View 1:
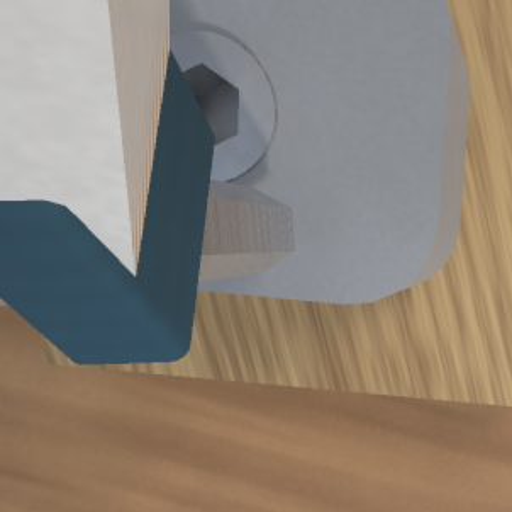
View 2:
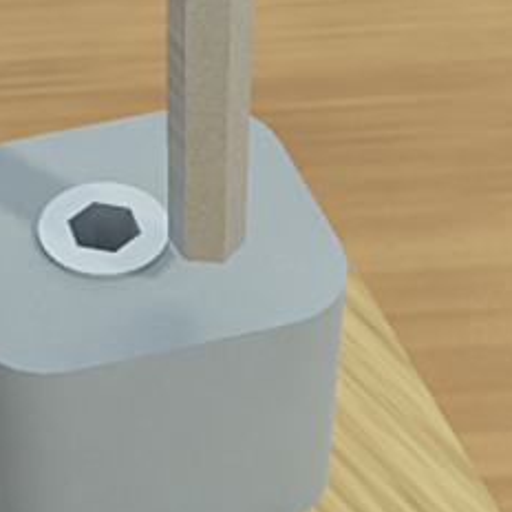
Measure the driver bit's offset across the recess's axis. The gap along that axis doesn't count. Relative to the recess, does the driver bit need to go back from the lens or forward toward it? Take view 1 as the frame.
Back from the lens, 10.7 mm.

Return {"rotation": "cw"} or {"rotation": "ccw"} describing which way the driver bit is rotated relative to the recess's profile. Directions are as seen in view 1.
{"rotation": "ccw"}

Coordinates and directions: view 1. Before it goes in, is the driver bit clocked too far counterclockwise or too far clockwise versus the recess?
counterclockwise

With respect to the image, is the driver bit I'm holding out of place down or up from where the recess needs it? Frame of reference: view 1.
down

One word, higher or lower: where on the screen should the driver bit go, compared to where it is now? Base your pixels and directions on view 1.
higher
